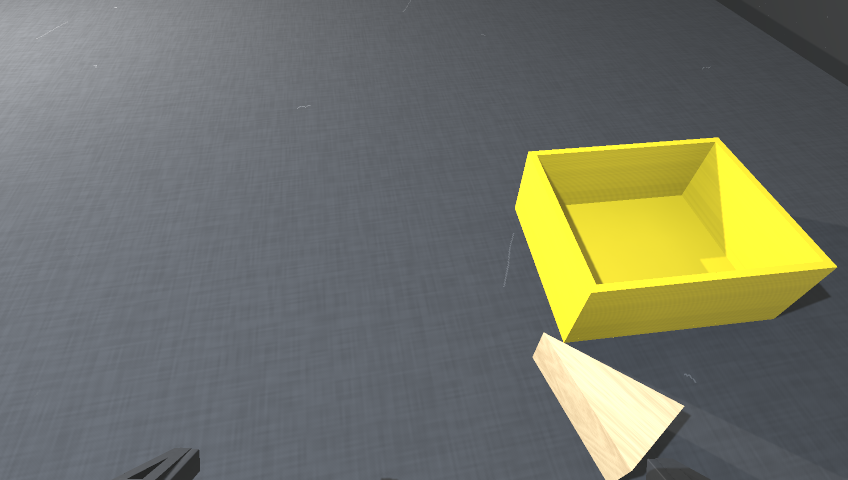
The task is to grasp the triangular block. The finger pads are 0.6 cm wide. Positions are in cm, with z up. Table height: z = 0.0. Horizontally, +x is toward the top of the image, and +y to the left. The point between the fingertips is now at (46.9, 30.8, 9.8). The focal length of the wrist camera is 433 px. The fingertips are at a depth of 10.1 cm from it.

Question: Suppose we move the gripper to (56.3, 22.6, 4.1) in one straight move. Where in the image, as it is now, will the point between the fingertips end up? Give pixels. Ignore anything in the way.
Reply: (593, 276)

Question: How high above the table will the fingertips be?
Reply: 4.1 cm

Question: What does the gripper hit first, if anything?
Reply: The tray

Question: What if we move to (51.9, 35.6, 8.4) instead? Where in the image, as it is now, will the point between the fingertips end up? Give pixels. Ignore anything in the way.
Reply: (276, 307)

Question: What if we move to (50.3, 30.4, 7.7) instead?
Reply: (433, 363)
